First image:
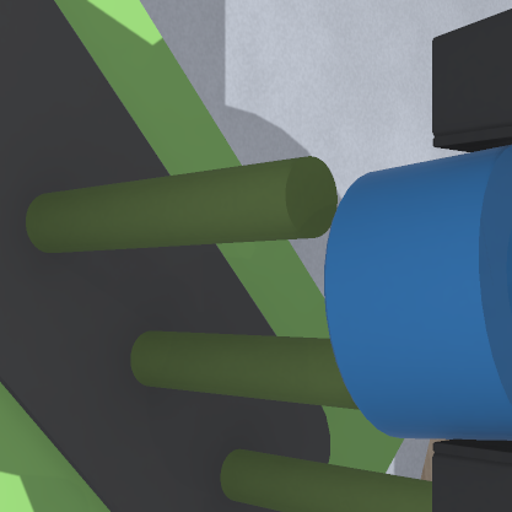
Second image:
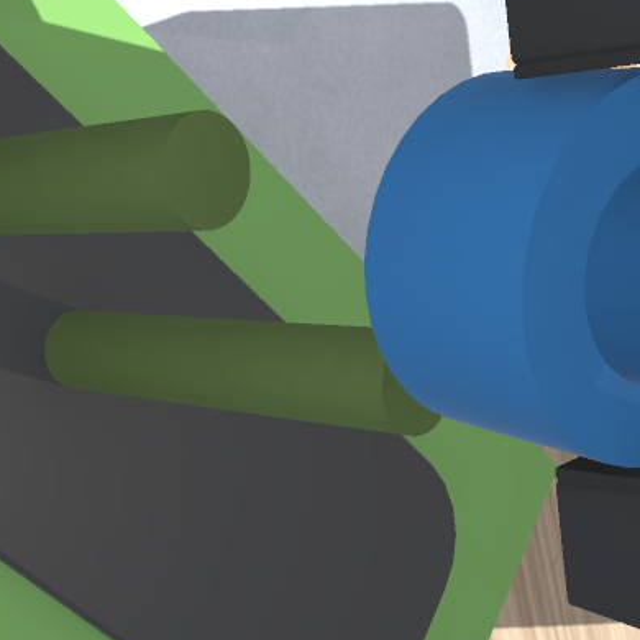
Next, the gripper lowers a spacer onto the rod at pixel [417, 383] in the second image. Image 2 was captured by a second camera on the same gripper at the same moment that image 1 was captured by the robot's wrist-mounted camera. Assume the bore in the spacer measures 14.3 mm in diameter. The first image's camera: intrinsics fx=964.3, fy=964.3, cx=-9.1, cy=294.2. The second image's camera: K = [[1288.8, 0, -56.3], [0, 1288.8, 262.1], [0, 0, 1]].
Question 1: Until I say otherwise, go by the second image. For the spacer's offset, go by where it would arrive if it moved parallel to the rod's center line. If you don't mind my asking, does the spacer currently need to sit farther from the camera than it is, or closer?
farther

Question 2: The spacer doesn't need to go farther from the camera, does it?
Yes, it does.

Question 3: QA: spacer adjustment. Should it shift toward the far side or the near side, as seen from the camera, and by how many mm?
Far side, 3.0 mm

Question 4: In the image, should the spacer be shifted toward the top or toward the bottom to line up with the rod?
Toward the bottom

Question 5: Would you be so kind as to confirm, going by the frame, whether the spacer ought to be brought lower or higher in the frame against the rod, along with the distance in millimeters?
Lower, 10.1 mm

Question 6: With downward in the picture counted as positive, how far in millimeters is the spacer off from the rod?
-10.1 mm

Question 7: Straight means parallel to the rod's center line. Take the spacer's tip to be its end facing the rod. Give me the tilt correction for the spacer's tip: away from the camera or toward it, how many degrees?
Toward the camera, 6°

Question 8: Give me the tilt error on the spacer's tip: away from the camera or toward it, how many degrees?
Away from the camera, 6°

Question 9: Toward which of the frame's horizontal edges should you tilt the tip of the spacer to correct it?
Toward the bottom edge

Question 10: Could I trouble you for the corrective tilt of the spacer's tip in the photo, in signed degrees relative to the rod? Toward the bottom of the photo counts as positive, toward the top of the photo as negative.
+7°

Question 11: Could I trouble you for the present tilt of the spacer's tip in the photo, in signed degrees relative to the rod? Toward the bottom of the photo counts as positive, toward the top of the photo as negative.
-7°
